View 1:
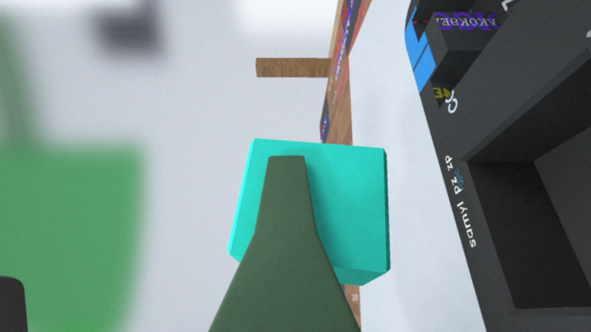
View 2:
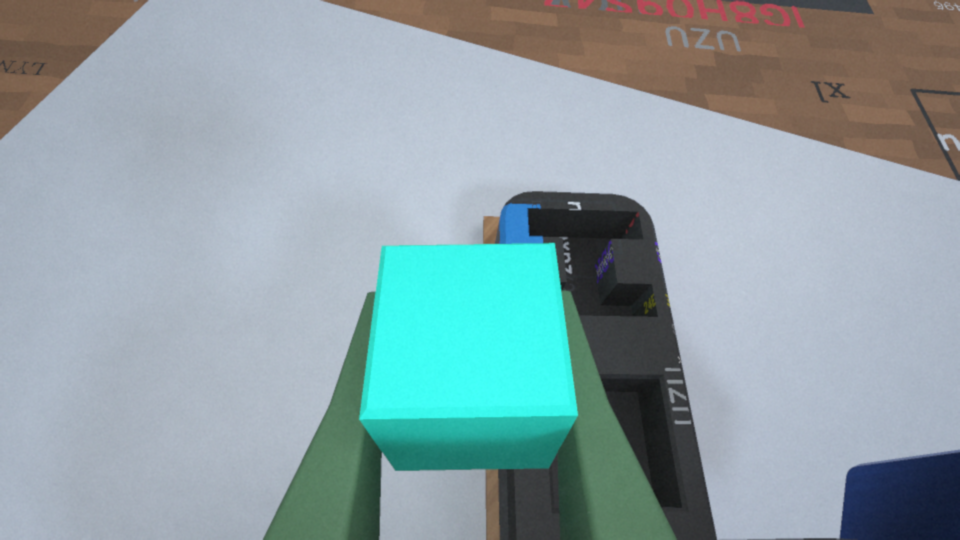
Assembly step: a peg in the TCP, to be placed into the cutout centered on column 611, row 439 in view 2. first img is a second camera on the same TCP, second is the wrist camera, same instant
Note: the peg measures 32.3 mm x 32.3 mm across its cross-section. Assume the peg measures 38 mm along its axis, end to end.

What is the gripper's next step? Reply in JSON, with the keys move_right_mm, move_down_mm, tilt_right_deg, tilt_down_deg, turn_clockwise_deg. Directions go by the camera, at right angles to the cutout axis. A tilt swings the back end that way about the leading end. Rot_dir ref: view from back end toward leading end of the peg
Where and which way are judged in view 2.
{"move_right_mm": 37.8, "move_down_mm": 7.0, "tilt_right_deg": 4, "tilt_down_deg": 8, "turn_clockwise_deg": 0}
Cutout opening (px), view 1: (542, 201)
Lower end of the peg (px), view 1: (375, 223)
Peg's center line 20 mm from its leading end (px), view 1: (308, 216)
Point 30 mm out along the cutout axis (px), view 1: (367, 204)
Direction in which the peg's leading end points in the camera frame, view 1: [0.99, 0.09, -0.08]
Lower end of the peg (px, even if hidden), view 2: (471, 396)
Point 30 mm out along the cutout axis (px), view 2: (658, 421)
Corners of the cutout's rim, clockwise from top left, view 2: (546, 377), (660, 378), (684, 507), (555, 509)
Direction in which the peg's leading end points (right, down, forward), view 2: [0.00, 0.57, 0.82]
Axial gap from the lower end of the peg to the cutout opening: 16.9 mm
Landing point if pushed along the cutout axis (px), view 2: (468, 409)
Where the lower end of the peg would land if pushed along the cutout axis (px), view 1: (431, 222)
